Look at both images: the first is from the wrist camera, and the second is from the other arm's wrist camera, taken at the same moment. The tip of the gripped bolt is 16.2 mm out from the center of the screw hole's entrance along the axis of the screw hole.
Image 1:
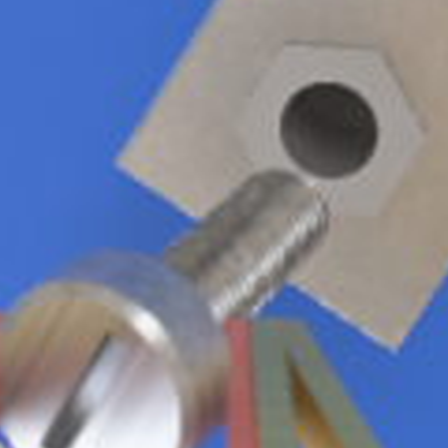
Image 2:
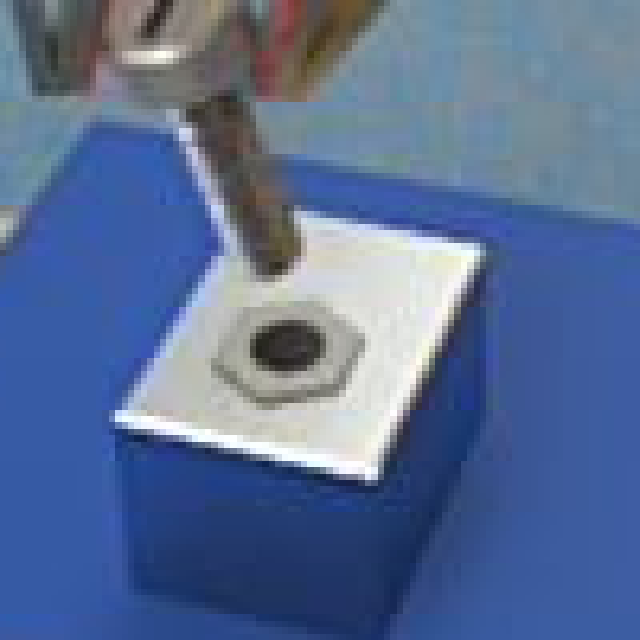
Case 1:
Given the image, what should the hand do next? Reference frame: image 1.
Tilt the gripped bolt's rear end 14° to the right and 5° toward the top of the picture, pivoting on its tip. Shift the gripped bolt 2.0 mm to the right and 3.2 mm toward the top of the picture. Then push it straight in.
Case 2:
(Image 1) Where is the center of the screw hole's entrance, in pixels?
[328, 130]
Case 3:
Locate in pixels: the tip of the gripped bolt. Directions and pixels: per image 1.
[285, 211]
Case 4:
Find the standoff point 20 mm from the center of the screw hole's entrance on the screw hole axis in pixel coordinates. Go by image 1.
[305, 185]
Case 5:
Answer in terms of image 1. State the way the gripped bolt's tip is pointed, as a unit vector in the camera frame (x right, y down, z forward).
[0.47, -0.12, 0.88]
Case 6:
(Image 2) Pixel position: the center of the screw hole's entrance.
[288, 346]
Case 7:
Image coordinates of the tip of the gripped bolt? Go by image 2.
[269, 255]
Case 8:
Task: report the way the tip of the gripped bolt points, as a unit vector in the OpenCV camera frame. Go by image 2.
[0.16, 0.72, 0.68]
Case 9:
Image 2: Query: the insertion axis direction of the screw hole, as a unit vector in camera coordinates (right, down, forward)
[-0.05, 0.83, 0.56]
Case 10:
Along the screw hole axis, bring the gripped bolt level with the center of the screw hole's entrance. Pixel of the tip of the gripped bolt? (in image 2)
[275, 368]
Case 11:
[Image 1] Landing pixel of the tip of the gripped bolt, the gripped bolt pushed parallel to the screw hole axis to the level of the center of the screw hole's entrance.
[306, 164]
